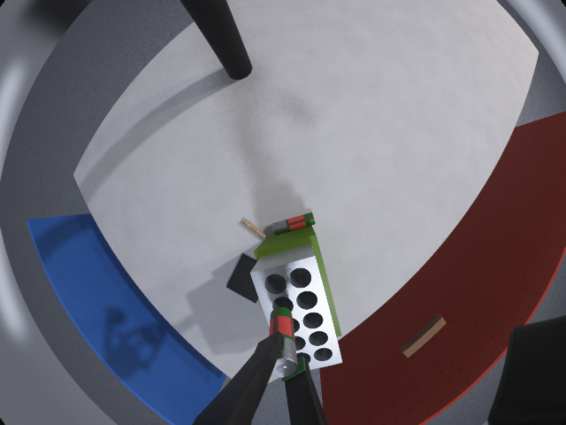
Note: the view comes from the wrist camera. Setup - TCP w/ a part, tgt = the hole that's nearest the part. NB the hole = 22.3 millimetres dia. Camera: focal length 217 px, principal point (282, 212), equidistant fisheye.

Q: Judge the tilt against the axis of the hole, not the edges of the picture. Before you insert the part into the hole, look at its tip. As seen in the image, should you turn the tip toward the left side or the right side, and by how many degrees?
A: The right side, 6 degrees
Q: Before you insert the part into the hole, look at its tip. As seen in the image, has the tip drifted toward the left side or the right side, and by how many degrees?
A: The left side, 6 degrees
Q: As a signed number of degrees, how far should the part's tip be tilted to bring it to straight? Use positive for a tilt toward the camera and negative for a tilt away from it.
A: -2°
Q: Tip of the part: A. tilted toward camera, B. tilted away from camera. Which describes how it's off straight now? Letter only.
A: A
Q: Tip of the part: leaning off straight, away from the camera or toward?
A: Toward
